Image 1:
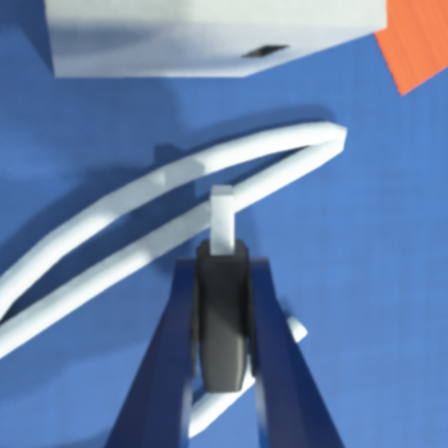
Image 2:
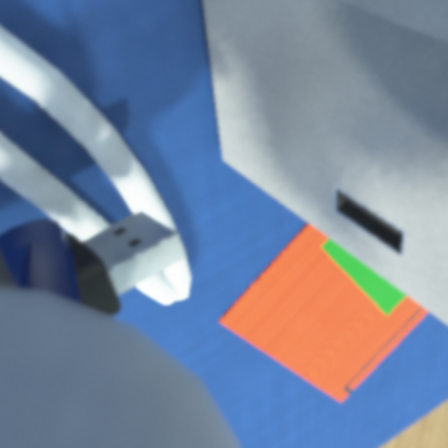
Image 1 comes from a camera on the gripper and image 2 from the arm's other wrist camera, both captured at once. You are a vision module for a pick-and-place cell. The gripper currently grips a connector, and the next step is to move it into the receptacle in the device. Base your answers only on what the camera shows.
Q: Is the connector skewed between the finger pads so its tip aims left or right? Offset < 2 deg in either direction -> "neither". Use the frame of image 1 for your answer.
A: neither

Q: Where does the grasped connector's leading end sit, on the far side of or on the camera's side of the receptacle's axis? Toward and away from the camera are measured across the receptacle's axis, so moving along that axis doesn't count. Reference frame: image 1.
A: Far side

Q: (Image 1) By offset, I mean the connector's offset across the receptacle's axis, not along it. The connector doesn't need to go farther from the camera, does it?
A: No, it doesn't.

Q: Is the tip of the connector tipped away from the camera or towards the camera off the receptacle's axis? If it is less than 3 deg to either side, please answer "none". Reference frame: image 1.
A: none

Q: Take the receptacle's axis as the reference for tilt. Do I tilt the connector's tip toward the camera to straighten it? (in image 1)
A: No.

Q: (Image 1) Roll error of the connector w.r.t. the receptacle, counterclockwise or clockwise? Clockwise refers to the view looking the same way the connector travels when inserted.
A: Counterclockwise

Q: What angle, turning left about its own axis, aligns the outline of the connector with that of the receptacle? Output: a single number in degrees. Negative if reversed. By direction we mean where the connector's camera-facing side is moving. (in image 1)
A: -19

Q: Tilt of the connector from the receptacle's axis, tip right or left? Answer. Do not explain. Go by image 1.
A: Right

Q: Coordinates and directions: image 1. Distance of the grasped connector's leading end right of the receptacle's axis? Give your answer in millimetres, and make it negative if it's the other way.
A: -9

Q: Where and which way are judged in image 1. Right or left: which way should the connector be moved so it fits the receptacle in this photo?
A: right
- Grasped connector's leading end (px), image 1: [221, 189]
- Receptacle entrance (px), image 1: [263, 51]
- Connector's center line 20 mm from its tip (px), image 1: [222, 285]
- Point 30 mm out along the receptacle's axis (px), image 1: [270, 224]
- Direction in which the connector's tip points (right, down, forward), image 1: [-0.01, -1.00, -0.10]
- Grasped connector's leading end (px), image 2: [163, 232]
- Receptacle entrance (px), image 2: [368, 220]
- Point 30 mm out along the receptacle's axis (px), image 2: [202, 327]
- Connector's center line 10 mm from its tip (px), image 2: [107, 262]
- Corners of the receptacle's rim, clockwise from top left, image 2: [336, 187], [404, 232], [401, 255], [336, 210]
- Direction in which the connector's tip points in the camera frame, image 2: [0.88, -0.44, 0.18]
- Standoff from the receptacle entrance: 25 mm
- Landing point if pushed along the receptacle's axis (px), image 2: [293, 154]
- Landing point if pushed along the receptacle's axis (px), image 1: [216, 64]

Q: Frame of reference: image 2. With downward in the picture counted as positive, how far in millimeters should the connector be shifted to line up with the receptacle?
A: +14 mm

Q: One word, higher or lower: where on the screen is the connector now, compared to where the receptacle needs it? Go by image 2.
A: higher
